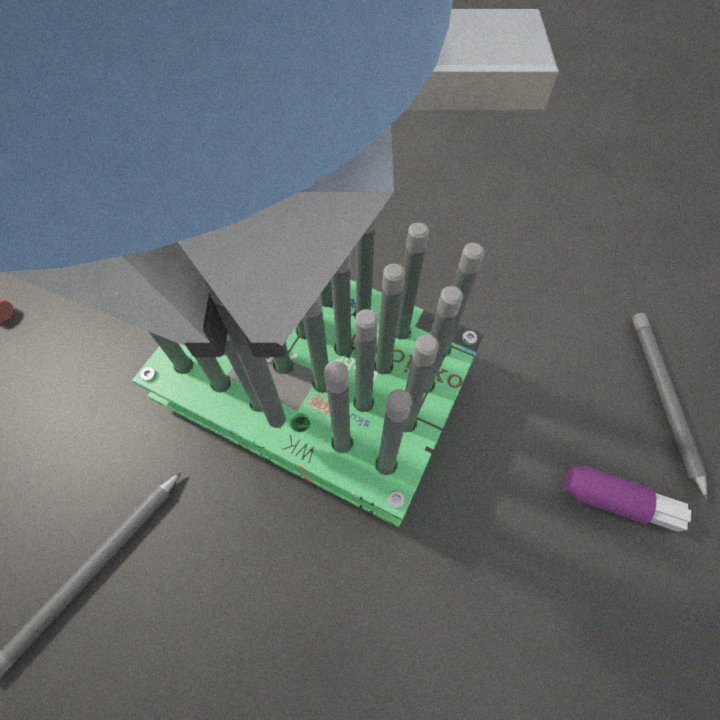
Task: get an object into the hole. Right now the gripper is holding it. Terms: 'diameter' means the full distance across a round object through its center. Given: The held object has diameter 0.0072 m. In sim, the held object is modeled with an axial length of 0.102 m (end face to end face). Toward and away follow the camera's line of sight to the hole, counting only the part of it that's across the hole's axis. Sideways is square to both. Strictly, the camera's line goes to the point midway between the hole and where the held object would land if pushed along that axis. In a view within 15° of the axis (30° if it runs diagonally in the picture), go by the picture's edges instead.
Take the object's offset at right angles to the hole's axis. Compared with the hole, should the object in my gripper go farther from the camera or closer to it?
It should go farther from the camera.
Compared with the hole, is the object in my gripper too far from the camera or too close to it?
It's too close to the camera.
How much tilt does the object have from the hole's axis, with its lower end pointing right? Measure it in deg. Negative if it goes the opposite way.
-0.5
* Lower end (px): (280, 428)
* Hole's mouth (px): (300, 422)
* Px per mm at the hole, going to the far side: 2.2
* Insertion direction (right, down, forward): [-0.01, 0.46, 0.89]
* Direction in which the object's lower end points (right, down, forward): [-0.01, 0.47, 0.88]
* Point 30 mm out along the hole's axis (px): (291, 394)
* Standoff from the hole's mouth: 11.1 mm
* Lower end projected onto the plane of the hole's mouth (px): (284, 437)
